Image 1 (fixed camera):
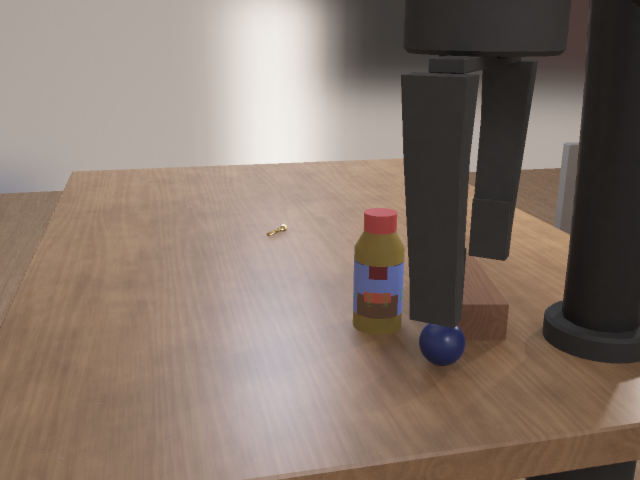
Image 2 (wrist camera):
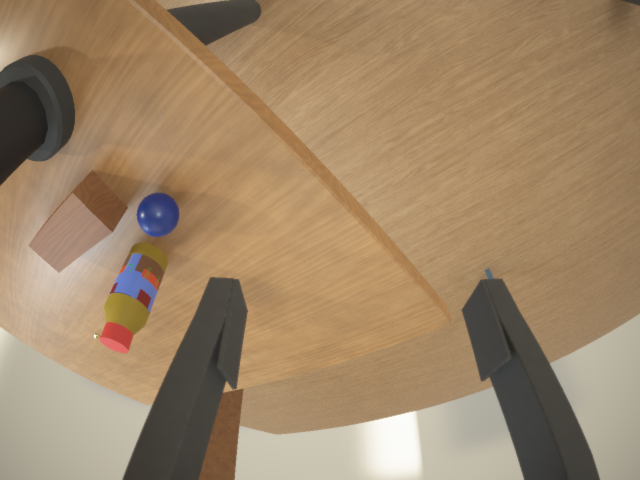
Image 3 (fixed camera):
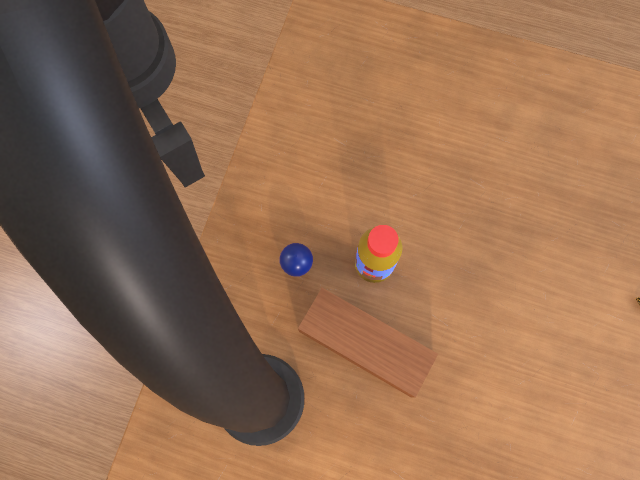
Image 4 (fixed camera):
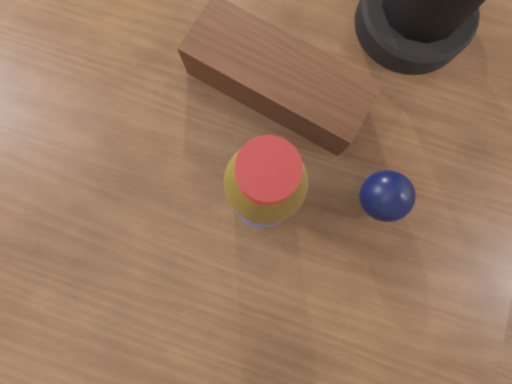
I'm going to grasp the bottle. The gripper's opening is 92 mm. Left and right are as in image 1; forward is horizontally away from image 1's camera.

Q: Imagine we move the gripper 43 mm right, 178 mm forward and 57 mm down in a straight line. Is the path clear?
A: Yes
